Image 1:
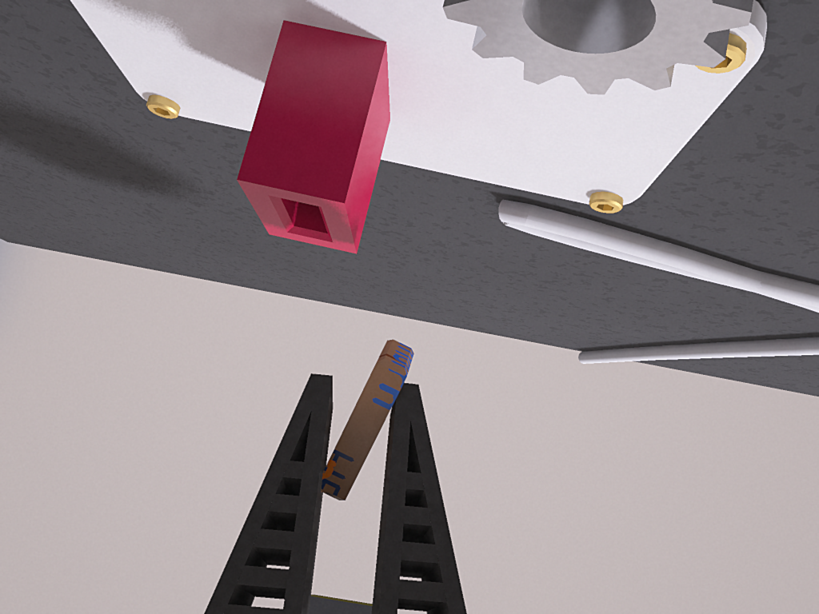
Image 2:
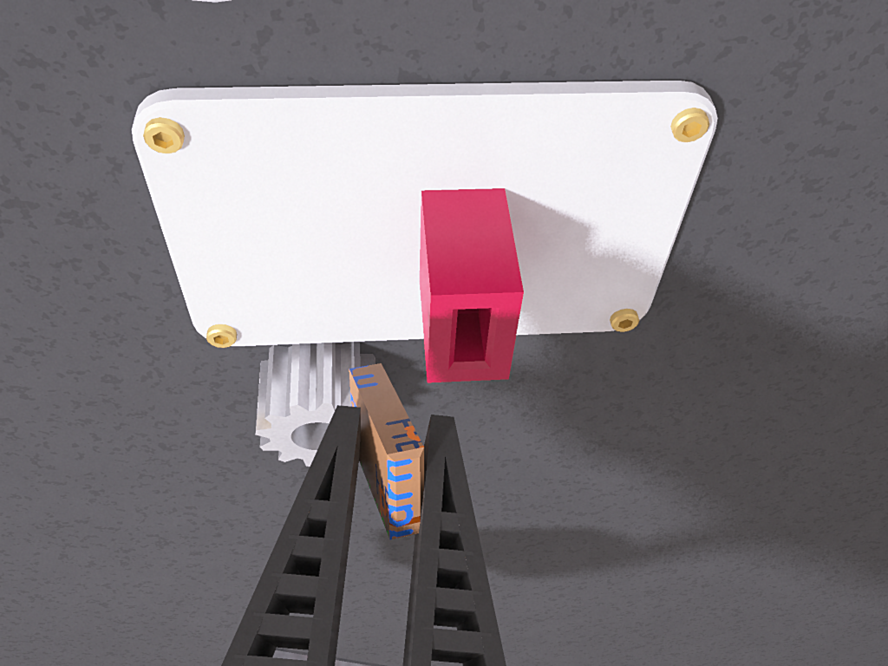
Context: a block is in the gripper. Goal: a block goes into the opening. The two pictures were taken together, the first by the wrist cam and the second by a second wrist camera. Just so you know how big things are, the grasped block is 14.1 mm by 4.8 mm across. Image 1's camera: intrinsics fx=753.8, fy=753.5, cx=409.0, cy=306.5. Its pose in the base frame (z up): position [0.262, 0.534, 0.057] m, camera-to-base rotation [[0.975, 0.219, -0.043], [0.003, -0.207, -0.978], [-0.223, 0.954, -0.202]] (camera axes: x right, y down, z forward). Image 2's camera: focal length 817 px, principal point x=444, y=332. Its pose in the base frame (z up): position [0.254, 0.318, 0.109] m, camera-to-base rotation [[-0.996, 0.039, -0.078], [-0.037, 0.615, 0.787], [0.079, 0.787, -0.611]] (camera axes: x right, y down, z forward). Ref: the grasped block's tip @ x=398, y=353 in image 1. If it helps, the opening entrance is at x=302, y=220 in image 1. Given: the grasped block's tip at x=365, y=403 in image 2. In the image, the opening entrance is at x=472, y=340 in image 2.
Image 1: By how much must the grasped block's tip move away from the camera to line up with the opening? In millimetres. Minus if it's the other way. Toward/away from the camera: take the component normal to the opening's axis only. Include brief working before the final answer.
Image 1: tip at x=398, y=353, opening at x=302, y=220
Image 2: tip at x=365, y=403, opening at x=472, y=340
Let g be the gap along the axis, d the offset away from image 1's camera, and s the offset to the right in image 1
s ≈ 18.6 mm
In image 1 it looks 15.2 mm out along the axis: 0.96 g + 0.27 d - 0.02 s = 15.2
In image 2 it looks 7.4 mm out along the axis: 0.8 g - 0.58 d - 0.16 s = 7.4
Solving: g = 15.3 mm, d = 3.2 mm
Answer: -3.2
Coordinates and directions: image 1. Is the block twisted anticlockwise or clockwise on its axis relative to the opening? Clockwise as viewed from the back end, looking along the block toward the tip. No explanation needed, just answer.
Clockwise
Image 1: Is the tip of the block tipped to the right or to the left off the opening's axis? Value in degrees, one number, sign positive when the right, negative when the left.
11
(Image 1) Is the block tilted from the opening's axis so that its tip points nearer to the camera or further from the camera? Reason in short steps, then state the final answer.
If it were straight, the block would be seen about 82° from end-on
It's seen about 105° from end-on
Its back end leans 105 - 82 = 23° further from the camera, so its tip points nearer to the camera
Answer: Nearer
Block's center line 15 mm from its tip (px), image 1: x=357, y=437
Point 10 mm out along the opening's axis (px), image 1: x=285, y=284
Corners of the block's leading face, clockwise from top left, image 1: x=393, y=339, x=411, y=348, x=404, y=368, x=384, y=358
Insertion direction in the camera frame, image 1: [0.22, -0.95, 0.20]
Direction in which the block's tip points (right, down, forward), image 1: [0.43, -0.88, -0.19]
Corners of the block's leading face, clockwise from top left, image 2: x=353, y=369, x=374, y=366, x=377, y=435, x=357, y=438
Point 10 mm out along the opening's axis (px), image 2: x=478, y=389
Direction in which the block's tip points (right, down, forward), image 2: [-0.32, -0.47, 0.82]
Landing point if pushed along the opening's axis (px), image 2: x=363, y=323
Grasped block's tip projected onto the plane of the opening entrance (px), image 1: x=421, y=257
